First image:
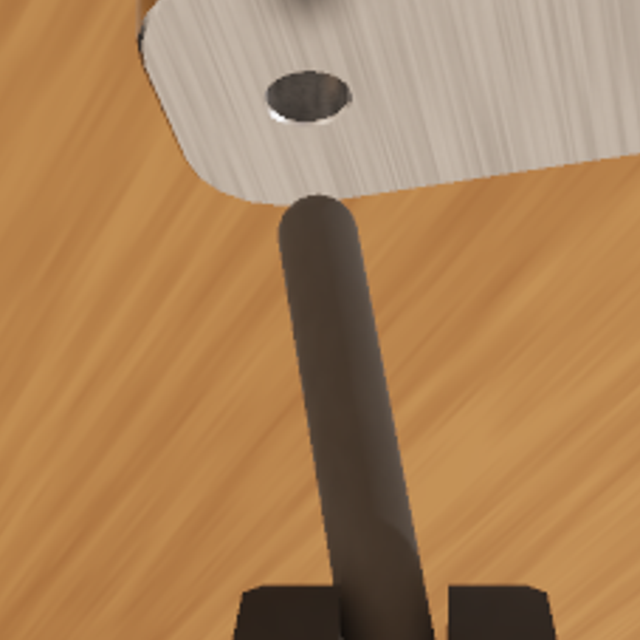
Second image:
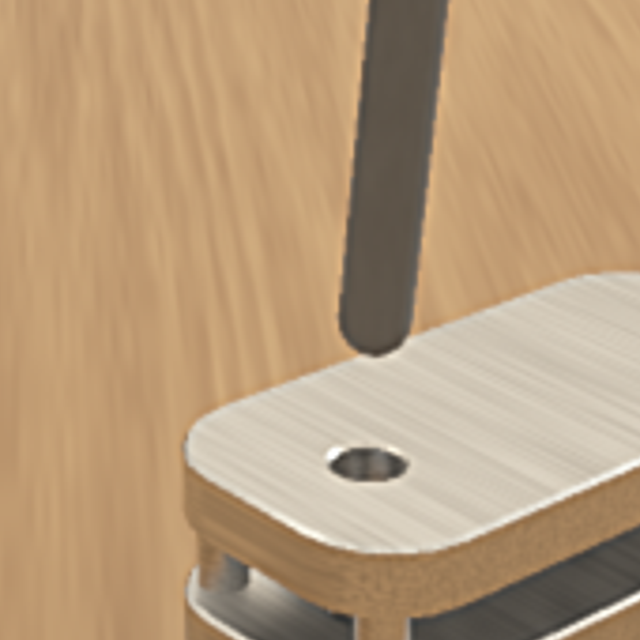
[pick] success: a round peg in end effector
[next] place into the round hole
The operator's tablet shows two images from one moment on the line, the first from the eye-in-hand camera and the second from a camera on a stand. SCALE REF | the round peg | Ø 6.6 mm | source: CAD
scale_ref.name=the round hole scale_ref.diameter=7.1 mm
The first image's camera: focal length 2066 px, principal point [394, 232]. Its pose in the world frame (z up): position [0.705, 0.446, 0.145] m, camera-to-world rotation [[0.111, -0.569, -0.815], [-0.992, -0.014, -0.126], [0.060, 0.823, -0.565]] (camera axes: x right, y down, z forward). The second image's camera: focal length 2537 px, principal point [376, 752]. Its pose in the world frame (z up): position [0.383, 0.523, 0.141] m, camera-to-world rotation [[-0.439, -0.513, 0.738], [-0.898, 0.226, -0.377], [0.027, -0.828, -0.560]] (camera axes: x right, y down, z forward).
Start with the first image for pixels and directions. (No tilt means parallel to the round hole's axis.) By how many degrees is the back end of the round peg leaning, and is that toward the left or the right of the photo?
6°, toward the right.
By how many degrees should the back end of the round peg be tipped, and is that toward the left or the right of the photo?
6°, toward the left.
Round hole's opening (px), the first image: [307, 99]
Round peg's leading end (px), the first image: [312, 203]
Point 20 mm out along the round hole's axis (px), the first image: [316, 295]
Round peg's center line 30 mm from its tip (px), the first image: [368, 522]
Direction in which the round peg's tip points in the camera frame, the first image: [-0.16, -0.80, 0.58]
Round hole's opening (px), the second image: [367, 462]
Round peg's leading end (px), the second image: [371, 353]
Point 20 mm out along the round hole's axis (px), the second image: [373, 255]
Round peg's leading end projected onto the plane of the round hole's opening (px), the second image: [368, 463]
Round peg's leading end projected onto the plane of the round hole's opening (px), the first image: [307, 100]
